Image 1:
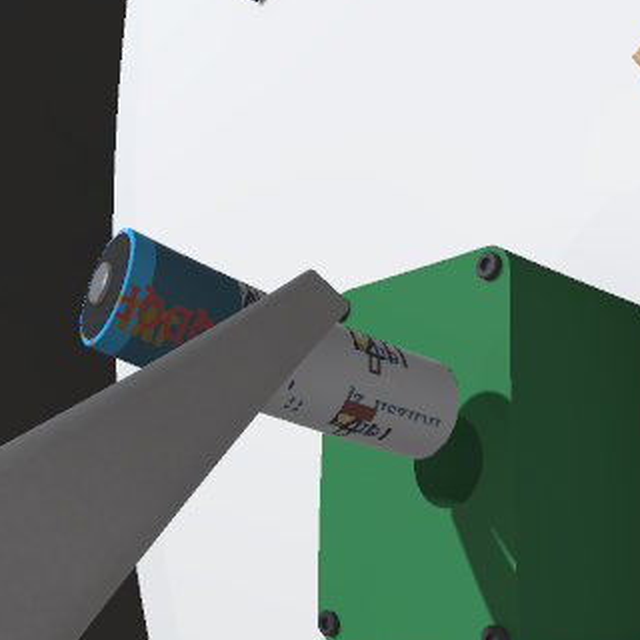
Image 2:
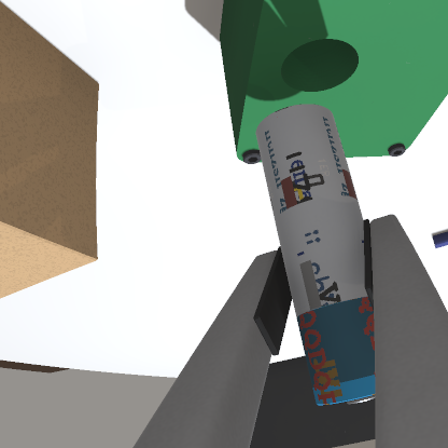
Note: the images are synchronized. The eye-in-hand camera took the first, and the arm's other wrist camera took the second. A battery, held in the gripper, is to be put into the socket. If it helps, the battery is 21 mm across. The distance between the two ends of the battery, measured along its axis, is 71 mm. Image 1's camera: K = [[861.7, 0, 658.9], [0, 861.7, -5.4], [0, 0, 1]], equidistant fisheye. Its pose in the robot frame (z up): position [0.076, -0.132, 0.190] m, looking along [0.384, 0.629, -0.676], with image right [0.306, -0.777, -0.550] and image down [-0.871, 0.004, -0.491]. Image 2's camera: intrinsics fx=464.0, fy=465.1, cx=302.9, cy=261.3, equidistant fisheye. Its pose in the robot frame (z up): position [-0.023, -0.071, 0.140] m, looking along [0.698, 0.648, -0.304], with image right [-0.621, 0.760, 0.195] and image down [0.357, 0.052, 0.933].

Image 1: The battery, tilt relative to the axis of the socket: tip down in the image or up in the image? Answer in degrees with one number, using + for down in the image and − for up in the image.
+3

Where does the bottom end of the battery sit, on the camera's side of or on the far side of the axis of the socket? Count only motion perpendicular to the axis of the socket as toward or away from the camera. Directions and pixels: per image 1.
camera's side

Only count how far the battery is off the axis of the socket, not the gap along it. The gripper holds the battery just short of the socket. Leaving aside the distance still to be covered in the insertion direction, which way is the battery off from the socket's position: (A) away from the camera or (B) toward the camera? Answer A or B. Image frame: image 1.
B

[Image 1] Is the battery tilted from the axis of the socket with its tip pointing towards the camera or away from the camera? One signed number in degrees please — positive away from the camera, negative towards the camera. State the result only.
-4

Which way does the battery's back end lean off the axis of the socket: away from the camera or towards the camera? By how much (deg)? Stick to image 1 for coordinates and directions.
4° away

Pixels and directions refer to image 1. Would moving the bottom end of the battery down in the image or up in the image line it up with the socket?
down

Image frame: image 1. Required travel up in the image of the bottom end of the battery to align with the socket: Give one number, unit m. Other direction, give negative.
-0.0099
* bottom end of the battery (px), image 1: [426, 409]
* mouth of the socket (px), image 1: [447, 460]
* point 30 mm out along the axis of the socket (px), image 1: [335, 438]
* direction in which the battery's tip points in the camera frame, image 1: [0.59, 0.53, 0.61]
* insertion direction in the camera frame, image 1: [0.55, 0.49, 0.68]
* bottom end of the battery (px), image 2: [294, 125]
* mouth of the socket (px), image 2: [320, 66]
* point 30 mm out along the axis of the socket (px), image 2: [347, 159]
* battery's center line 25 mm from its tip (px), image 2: [316, 212]
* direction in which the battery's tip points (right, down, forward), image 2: [-0.22, -0.95, 0.22]
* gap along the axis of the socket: 0.0136 m
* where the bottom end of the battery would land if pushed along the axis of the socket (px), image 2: [285, 86]
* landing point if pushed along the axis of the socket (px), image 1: [473, 420]

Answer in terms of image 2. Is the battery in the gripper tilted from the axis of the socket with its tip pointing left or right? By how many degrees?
1° left

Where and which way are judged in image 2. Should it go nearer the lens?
Yes

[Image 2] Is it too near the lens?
No
